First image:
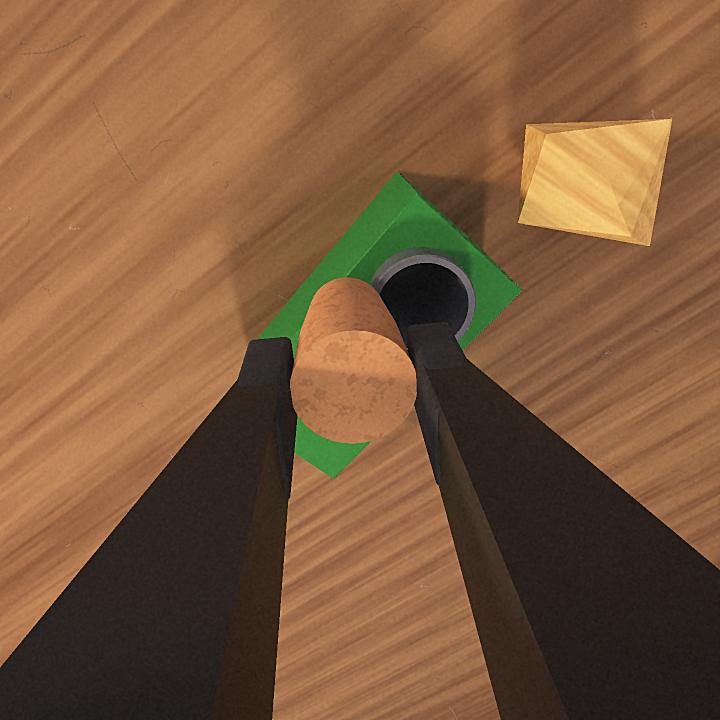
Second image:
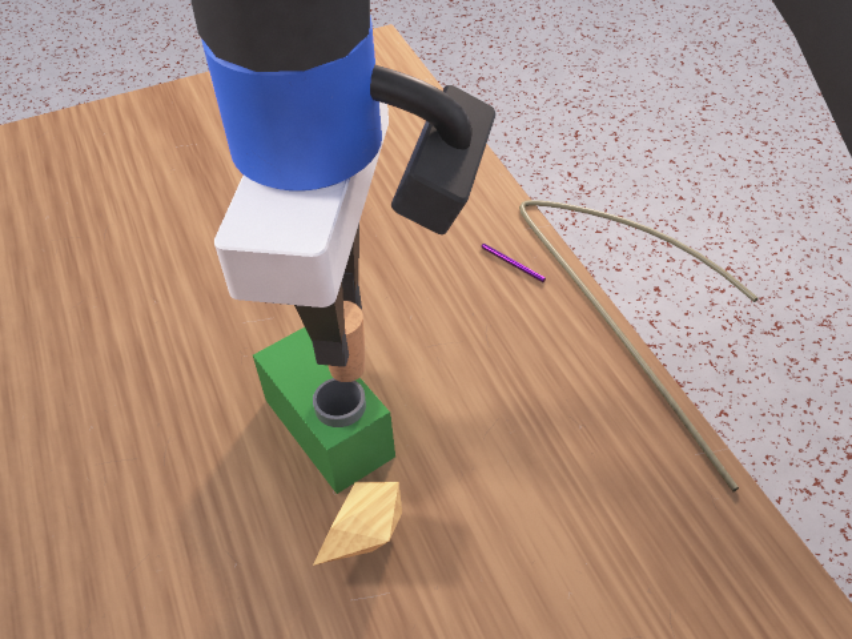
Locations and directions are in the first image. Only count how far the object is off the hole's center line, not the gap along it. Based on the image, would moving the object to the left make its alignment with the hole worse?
Yes
